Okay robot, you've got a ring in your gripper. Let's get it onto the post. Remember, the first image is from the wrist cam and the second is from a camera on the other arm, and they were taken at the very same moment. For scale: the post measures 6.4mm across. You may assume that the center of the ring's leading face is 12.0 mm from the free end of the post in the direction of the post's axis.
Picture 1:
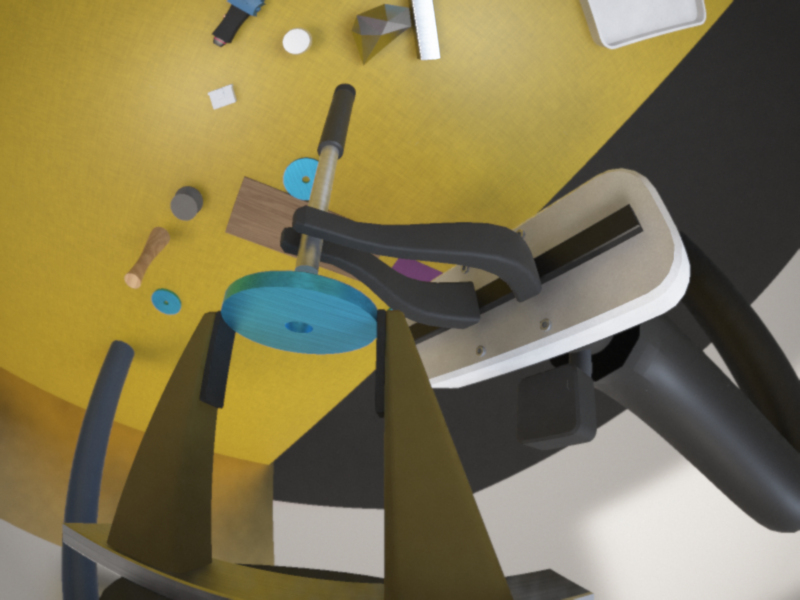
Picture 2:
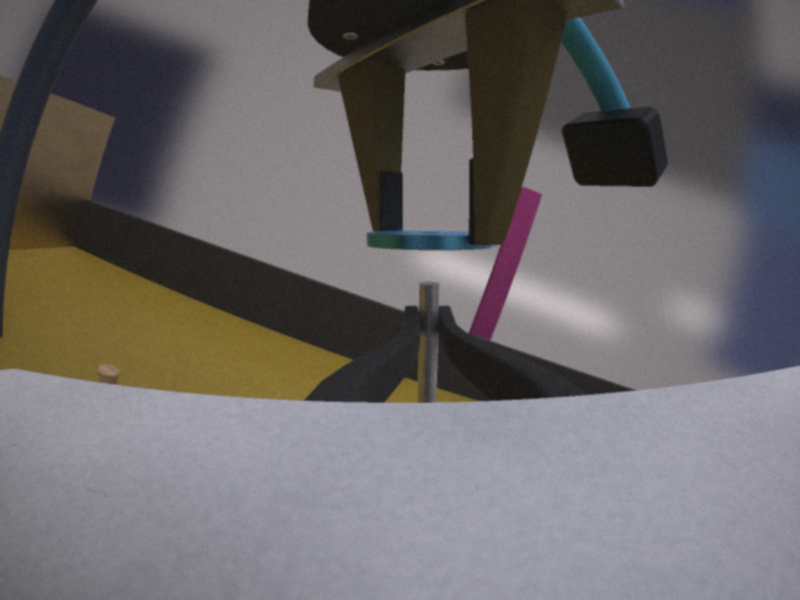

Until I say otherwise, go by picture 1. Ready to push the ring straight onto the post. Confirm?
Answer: Yes. It's lined up and straight, so guide it straight on.
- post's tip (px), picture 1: [306, 271]
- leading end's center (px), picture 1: [300, 312]
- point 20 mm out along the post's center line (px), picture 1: [296, 342]
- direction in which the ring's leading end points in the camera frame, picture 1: [0.00, -0.88, 0.47]
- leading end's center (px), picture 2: [429, 245]
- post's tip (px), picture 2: [429, 283]
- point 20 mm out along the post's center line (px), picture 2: [429, 219]
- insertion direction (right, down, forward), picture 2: [0.00, 0.98, 0.21]
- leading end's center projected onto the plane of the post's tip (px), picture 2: [429, 283]
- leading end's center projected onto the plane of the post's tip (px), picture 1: [307, 272]
